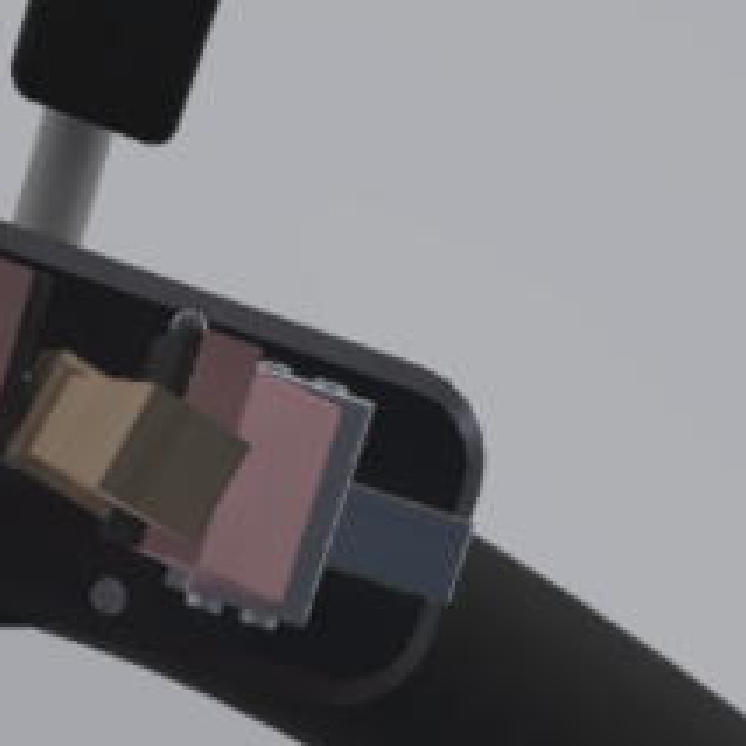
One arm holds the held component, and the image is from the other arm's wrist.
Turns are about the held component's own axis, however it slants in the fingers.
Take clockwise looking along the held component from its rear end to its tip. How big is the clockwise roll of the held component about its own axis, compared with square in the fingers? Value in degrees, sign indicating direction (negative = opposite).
-13.4

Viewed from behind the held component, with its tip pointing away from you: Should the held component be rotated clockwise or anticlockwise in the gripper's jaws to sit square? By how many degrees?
13.4 degrees clockwise

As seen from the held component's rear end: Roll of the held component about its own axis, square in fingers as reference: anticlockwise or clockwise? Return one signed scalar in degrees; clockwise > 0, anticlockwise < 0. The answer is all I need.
-13.4
